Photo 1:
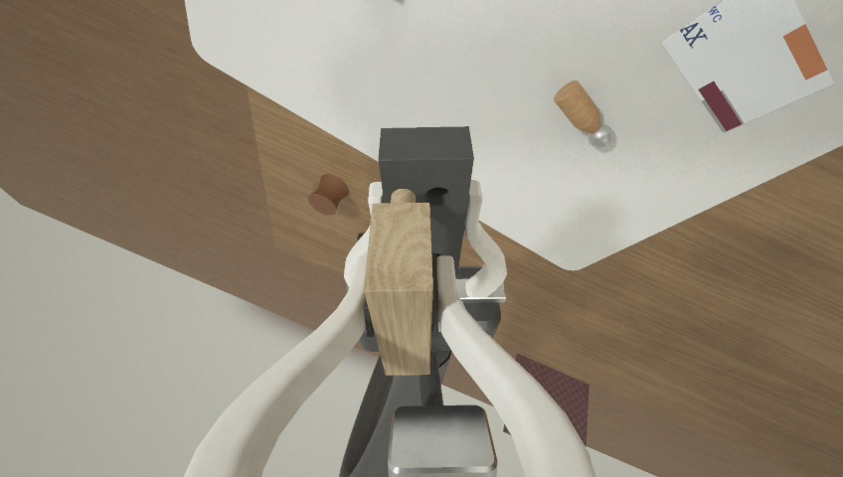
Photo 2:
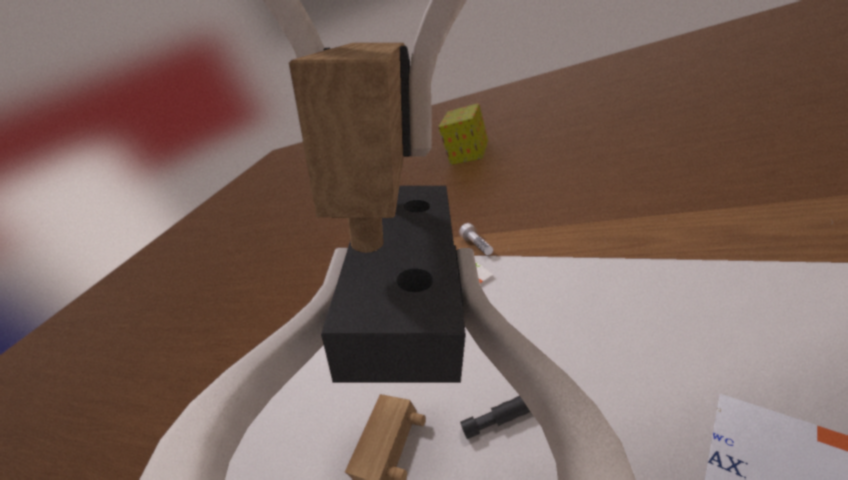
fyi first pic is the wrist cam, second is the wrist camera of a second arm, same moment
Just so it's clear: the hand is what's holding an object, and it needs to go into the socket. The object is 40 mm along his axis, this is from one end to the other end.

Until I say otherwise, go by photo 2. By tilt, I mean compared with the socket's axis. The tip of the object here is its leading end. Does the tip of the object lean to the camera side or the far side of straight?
It leans to the camera side, by 1.9°.
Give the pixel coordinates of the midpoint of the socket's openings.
[416, 237]
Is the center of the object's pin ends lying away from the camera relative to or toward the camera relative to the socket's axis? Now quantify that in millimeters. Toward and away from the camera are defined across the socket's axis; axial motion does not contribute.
6.4 mm away
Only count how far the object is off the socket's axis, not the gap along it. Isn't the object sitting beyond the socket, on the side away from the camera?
Yes
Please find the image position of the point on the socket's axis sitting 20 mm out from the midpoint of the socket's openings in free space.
[415, 169]
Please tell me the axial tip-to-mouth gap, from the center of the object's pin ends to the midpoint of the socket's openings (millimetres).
5.5
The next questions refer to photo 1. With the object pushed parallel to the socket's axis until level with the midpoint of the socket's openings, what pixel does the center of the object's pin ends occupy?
[405, 222]
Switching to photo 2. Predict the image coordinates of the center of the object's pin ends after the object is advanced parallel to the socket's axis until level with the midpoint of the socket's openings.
[377, 227]
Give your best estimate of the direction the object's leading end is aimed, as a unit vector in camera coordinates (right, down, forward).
[0.00, 0.84, 0.54]
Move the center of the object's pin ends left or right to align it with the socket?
right
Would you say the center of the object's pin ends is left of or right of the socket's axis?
left
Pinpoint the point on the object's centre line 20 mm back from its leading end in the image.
[371, 139]
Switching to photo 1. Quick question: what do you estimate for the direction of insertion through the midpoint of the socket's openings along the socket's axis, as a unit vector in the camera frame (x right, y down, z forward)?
[-0.01, -0.80, 0.60]
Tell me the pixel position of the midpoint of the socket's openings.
[436, 231]
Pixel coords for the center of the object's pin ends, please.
[405, 234]
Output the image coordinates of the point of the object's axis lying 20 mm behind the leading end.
[404, 282]
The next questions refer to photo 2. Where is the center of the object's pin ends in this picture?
[376, 210]
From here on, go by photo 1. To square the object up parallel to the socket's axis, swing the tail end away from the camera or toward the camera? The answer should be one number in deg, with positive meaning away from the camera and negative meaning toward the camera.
1.9
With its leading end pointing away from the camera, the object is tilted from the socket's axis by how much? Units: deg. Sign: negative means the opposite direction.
1.9
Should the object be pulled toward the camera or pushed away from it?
pushed
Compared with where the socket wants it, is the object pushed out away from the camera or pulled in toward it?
Pulled in
